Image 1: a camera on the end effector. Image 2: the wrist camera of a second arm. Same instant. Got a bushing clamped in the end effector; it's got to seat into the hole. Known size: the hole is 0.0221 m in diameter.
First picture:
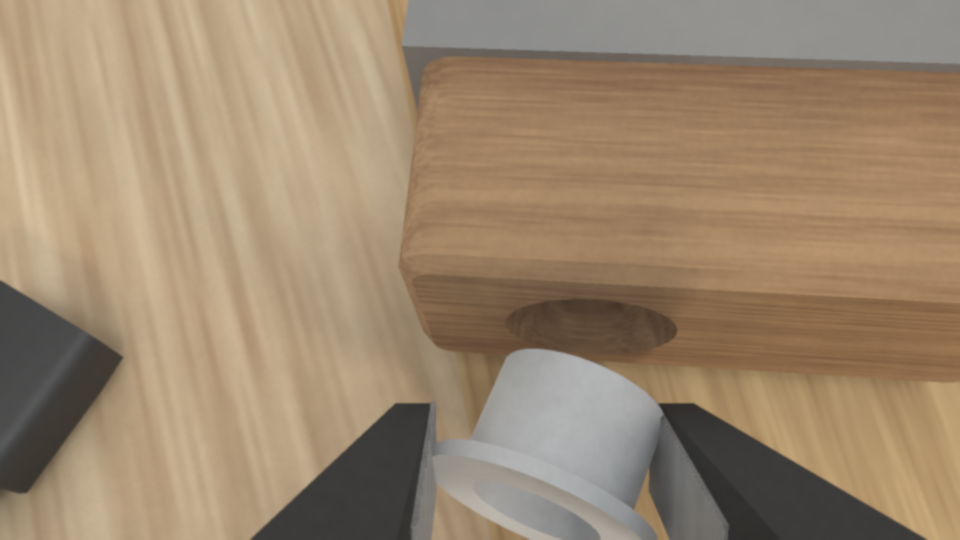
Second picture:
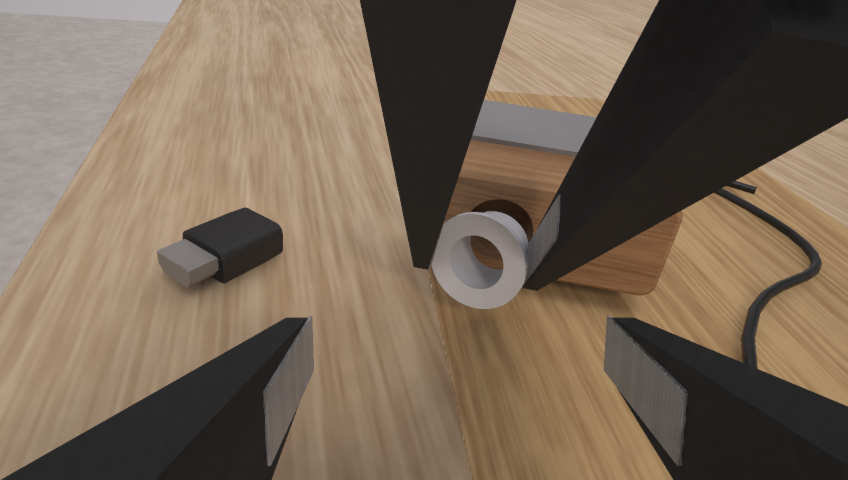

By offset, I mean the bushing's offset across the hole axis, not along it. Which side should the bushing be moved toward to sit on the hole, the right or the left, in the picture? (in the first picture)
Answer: right

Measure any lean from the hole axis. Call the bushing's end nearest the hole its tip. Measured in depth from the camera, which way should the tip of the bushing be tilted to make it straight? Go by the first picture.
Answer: Toward the camera

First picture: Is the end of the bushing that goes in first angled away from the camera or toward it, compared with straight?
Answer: away

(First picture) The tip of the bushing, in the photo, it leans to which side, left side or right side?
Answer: right

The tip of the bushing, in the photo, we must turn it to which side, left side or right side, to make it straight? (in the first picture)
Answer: left
